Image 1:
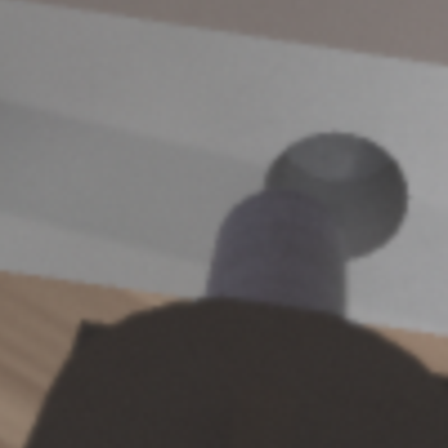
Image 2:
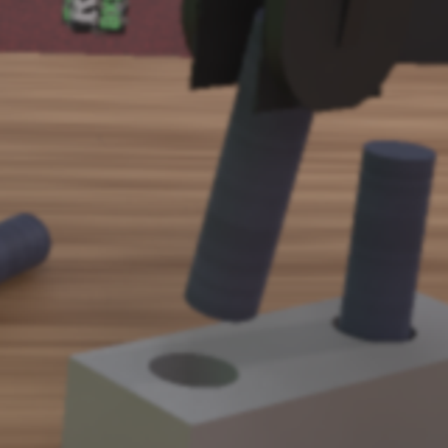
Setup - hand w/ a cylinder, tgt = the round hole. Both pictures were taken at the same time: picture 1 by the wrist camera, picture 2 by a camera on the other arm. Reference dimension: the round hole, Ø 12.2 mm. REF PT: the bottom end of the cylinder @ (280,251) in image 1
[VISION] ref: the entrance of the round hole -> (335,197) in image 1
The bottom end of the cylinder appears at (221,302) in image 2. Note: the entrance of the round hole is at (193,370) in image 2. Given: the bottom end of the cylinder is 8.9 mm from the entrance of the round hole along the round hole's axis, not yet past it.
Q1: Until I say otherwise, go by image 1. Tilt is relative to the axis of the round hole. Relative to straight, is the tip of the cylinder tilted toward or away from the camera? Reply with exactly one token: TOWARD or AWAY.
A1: AWAY

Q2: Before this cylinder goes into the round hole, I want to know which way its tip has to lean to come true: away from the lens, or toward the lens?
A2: Toward the lens

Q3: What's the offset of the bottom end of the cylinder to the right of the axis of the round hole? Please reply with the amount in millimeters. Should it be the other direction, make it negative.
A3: -4

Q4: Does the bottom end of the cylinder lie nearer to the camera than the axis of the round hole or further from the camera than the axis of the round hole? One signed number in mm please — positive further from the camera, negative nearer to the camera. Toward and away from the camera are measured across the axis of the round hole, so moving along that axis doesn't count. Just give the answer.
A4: 0
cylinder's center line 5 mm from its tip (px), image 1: (278,276)
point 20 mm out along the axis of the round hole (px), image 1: (324,343)
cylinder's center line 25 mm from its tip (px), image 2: (266,133)
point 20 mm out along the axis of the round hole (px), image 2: (209,227)
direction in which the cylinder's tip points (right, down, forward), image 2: [-0.17, 0.87, 0.47]
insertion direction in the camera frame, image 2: [-0.06, 0.94, 0.32]
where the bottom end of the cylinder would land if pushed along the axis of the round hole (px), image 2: (214,364)
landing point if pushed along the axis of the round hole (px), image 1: (288,193)
